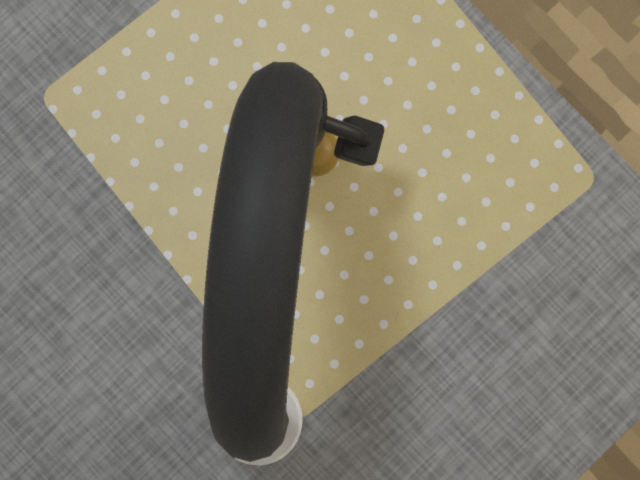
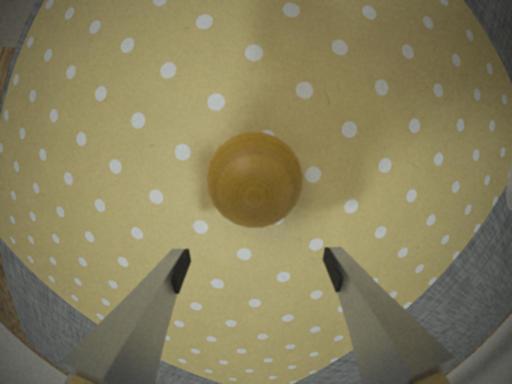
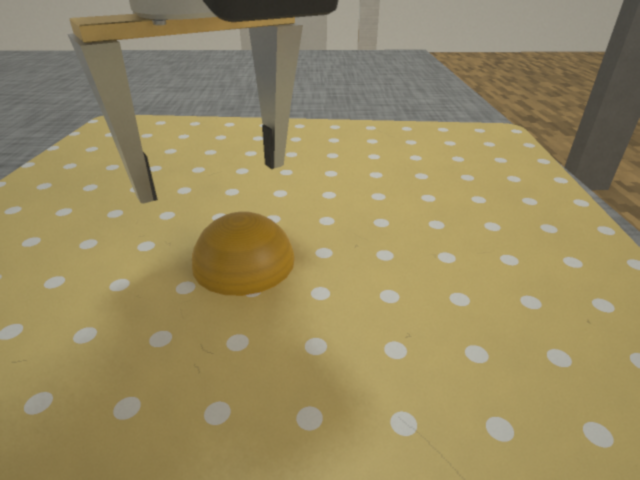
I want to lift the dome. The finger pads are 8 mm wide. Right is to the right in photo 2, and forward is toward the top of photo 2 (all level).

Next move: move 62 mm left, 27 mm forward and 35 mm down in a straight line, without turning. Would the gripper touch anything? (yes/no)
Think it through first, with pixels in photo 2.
Path of the gripper's tip: [256, 255] to [149, 176]
Height above the table: 37 mm to 2 mm
After 31 mm, a finger hits the dome at [269, 213].
Answer: yes
